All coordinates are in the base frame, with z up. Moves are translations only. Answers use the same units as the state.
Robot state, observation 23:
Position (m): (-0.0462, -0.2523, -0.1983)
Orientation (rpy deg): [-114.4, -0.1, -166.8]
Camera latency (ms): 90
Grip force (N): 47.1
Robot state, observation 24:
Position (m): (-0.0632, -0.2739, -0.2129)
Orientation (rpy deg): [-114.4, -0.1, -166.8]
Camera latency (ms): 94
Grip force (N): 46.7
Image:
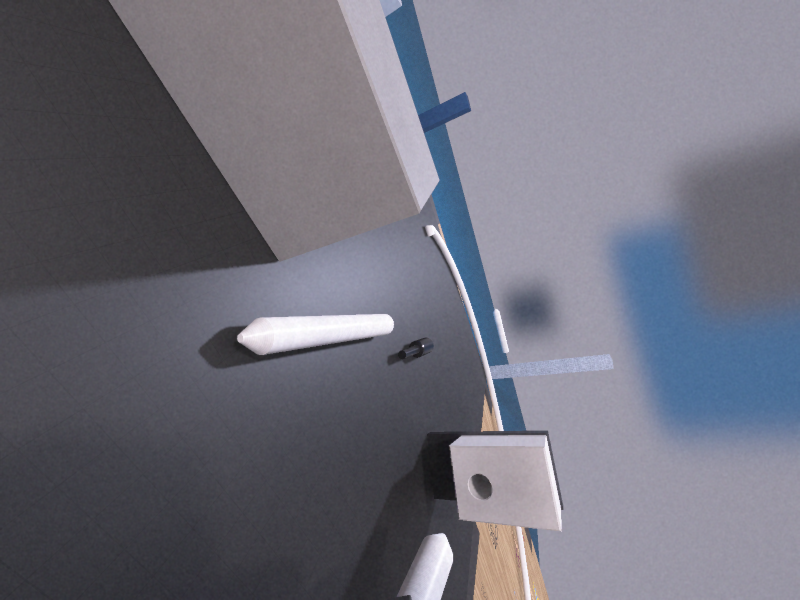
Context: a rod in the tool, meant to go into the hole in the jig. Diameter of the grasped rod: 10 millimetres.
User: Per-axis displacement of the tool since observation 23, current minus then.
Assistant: (-0.0170, -0.0216, -0.0146)
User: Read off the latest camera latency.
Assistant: 94 ms
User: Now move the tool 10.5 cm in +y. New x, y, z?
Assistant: (-0.0632, -0.1689, -0.2129)
